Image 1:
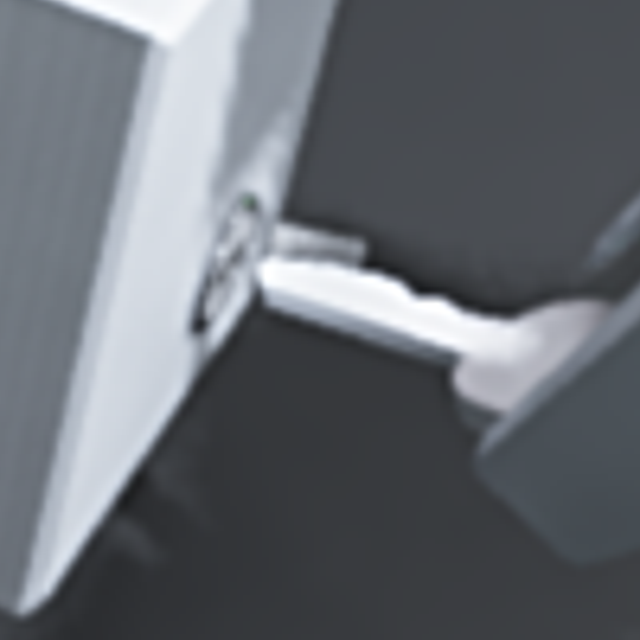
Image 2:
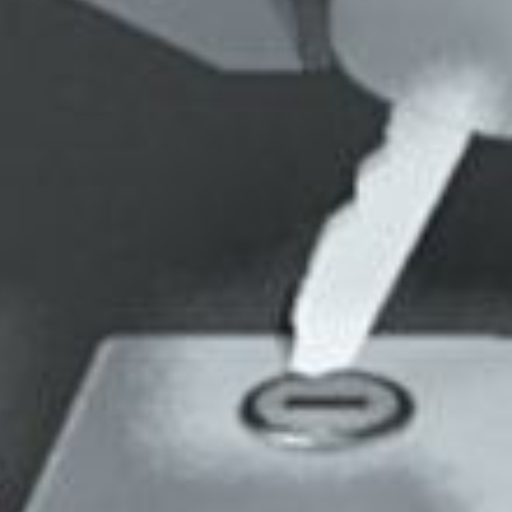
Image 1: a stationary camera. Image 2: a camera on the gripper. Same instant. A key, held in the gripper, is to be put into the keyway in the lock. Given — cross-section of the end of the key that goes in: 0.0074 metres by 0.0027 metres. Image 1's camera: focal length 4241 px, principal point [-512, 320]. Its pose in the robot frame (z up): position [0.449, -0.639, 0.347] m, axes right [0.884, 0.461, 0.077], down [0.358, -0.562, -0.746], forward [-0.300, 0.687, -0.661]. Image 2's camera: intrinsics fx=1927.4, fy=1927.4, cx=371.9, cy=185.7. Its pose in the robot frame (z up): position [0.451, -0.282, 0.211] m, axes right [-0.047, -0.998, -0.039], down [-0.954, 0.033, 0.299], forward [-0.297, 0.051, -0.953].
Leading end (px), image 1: [268, 271]
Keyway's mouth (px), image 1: [229, 265]
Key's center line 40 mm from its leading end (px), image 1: [543, 364]
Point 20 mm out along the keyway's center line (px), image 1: [394, 332]
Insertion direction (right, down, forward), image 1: [-0.87, -0.38, 0.32]
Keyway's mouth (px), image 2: [326, 402]
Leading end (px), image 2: [303, 361]
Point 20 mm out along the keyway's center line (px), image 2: [322, 204]
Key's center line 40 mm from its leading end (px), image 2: [460, 48]
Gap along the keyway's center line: 4.0 mm
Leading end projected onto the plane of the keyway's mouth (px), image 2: [304, 400]
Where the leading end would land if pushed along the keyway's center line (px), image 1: [235, 258]

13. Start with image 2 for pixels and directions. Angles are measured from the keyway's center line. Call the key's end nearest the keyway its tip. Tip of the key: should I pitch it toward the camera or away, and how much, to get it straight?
Toward, 24.7°

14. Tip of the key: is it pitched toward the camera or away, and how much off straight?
Away, 24.7°

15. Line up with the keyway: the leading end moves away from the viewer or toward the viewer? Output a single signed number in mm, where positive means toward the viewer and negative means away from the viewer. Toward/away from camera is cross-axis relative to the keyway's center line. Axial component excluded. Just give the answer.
0.7

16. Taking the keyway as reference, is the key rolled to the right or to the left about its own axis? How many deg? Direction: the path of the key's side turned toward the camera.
Can't tell exactly from this view: somewhere between 8.0° left and 20.0° right. I'd look again from closer, or from another side.
